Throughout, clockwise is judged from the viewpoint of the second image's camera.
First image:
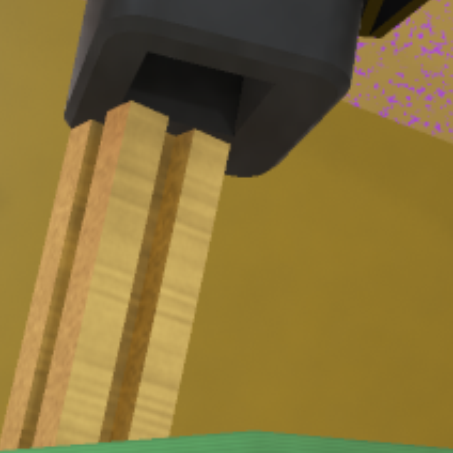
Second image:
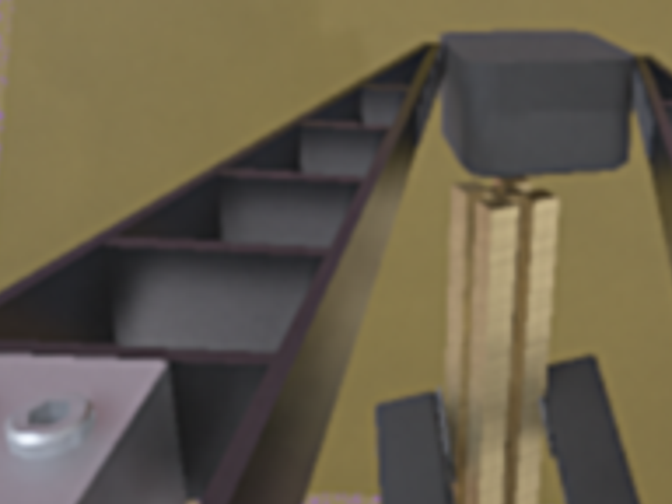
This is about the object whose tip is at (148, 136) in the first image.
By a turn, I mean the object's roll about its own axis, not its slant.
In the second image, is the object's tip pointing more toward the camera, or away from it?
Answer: Toward
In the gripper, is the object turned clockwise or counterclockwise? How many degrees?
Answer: 26° counterclockwise
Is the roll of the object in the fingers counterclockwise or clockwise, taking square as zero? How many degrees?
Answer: 26° counterclockwise
